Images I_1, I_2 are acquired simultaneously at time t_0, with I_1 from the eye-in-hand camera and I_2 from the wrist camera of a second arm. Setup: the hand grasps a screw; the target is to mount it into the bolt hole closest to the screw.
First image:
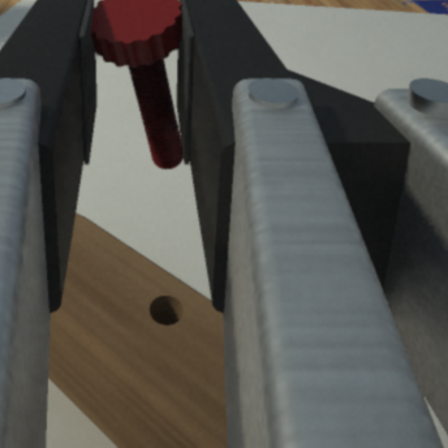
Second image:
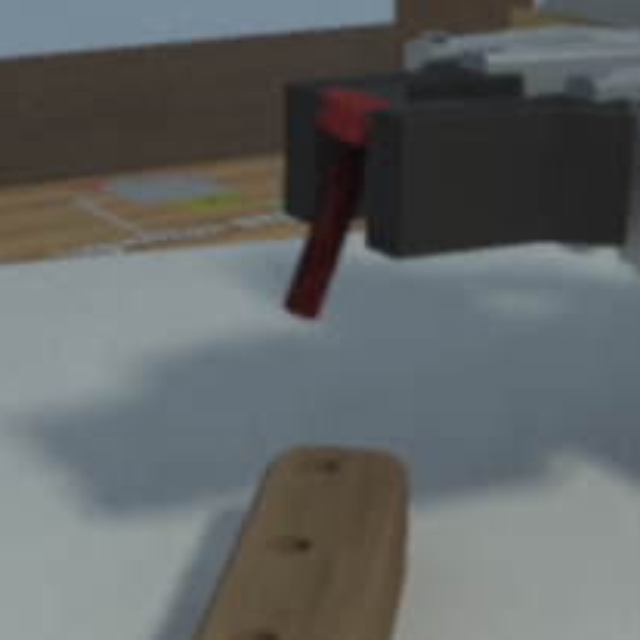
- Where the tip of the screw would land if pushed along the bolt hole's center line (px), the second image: (300, 542)
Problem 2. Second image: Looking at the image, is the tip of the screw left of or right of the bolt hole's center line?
Right
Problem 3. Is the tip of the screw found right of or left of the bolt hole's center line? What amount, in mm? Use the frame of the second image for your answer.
Right, 2 mm
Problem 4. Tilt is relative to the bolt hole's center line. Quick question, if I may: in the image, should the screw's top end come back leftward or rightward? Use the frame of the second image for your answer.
It should come back 18° leftward.
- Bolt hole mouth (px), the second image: (288, 544)
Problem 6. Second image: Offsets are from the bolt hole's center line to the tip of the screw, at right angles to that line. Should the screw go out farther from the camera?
No
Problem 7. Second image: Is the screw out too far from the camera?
Yes
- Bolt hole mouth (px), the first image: (166, 309)
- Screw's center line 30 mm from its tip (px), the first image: (137, 27)
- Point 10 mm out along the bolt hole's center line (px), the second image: (288, 486)
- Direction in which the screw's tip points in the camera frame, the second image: [-0.33, 0.87, 0.37]
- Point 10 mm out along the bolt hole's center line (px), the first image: (166, 271)
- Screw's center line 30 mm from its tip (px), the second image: (366, 125)
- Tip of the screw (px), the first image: (168, 156)
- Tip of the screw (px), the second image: (300, 312)
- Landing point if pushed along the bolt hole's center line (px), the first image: (166, 319)
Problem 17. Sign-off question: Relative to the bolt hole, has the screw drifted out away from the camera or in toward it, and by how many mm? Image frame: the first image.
In toward the camera, 2 mm
